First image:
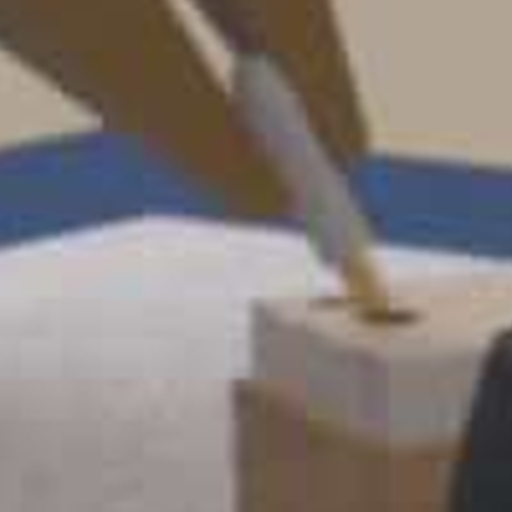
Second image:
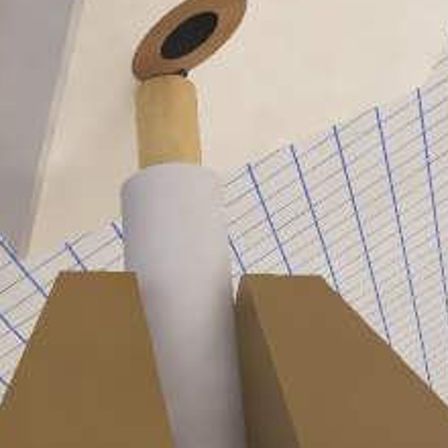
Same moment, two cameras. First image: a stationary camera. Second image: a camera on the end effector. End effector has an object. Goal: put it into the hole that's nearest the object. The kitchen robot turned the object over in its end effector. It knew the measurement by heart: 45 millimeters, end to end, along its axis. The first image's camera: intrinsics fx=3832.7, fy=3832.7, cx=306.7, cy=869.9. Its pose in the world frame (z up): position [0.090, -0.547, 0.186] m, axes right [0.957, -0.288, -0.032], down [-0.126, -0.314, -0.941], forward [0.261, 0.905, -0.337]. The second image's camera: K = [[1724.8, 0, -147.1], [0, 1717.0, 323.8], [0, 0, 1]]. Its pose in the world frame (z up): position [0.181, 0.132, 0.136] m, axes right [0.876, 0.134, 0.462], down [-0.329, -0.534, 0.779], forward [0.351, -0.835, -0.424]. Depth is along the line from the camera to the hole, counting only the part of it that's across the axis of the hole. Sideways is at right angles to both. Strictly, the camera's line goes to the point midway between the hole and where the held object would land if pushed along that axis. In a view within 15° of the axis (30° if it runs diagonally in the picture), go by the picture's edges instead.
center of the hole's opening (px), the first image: [388, 316]
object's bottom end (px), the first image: [377, 309]
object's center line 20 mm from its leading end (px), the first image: [320, 204]
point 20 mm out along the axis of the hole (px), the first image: [385, 189]
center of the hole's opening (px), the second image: [189, 35]
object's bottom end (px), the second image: [164, 85]
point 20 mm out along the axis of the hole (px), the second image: [318, 202]
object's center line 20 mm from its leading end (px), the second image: [178, 280]
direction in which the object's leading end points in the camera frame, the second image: [0.02, -0.89, 0.45]
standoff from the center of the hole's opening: 2.0 mm
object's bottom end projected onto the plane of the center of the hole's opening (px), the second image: [152, 69]
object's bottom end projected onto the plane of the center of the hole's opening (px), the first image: [378, 322]

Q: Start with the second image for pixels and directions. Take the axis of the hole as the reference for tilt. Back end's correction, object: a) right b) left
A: a

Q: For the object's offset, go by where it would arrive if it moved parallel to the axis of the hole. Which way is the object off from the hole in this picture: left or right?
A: left

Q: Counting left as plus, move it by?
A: -4.3 mm

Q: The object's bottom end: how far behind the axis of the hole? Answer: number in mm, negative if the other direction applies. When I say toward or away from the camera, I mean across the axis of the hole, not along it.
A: 1.0

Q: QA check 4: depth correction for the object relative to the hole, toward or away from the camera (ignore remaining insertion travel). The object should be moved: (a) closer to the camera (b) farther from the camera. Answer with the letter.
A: a
